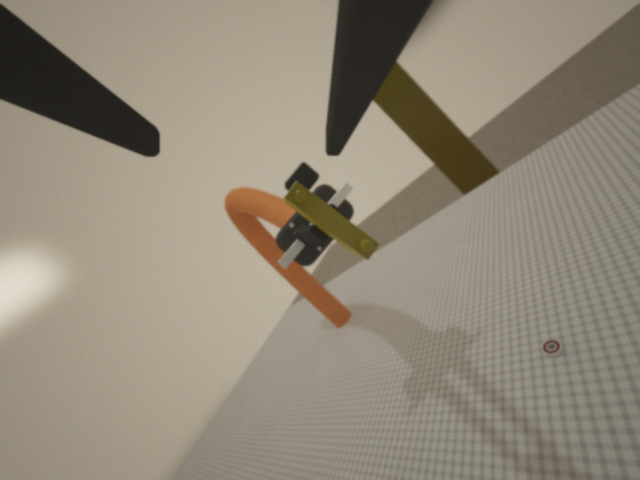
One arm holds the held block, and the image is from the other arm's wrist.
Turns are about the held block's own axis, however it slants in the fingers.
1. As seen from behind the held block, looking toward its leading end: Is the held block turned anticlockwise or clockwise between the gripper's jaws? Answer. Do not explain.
clockwise

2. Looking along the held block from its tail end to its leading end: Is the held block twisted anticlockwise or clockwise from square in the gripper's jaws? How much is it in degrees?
clockwise, 4°

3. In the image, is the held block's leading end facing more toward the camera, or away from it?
toward

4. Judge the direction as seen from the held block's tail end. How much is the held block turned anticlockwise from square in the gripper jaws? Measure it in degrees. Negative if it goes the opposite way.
-4
